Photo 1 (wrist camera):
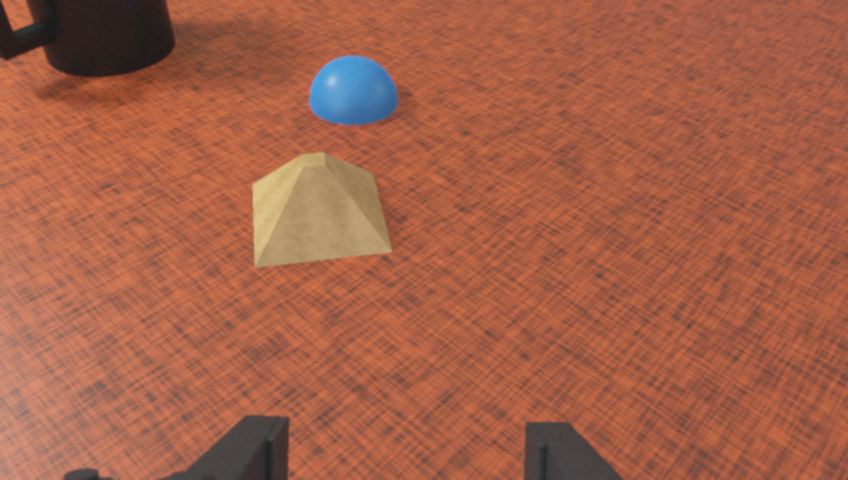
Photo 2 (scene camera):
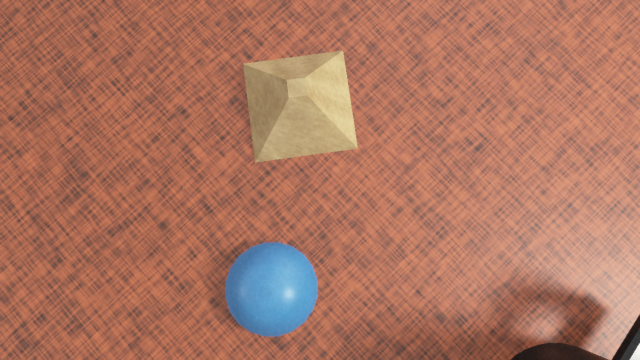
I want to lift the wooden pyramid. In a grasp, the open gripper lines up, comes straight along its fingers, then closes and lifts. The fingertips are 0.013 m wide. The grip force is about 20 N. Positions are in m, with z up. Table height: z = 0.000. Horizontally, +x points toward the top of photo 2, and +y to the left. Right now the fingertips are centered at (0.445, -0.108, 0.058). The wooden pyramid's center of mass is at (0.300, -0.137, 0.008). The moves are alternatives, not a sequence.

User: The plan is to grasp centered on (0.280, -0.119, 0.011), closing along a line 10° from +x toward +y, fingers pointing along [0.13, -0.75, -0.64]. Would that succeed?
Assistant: No.

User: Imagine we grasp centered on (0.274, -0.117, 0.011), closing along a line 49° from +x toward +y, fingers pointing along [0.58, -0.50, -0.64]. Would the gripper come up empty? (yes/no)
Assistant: yes
